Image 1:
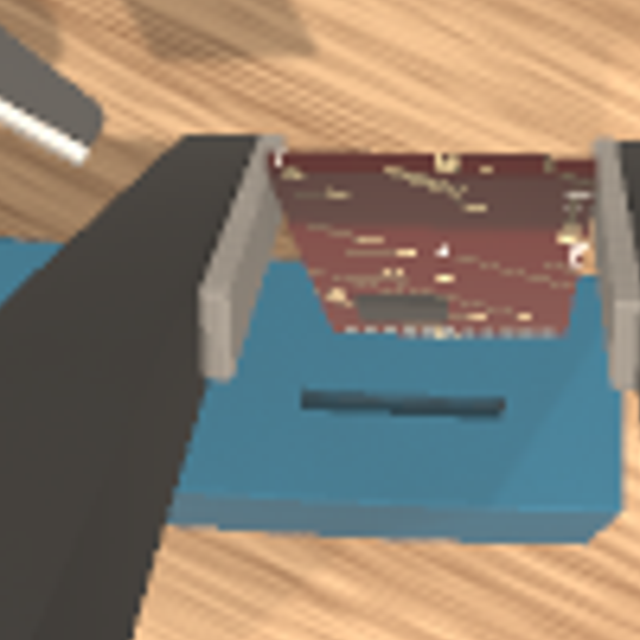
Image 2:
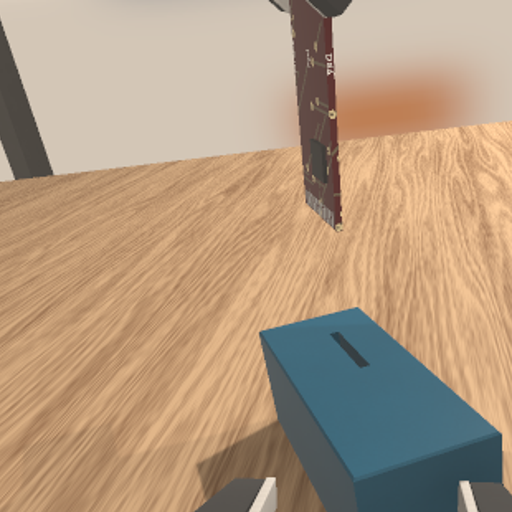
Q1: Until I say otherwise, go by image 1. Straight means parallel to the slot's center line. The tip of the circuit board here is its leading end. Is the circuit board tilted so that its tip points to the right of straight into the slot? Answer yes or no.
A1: yes

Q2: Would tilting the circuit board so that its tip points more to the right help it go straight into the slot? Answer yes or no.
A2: no

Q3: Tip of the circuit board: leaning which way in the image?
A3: Right

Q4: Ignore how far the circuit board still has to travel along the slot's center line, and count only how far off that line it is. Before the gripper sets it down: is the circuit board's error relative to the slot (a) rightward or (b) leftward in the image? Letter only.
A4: a

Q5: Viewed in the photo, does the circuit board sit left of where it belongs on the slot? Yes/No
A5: No

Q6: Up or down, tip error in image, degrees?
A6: Up 3°

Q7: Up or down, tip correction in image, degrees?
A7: Down 3°

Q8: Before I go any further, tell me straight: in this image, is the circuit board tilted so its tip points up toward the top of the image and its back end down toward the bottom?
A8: Yes
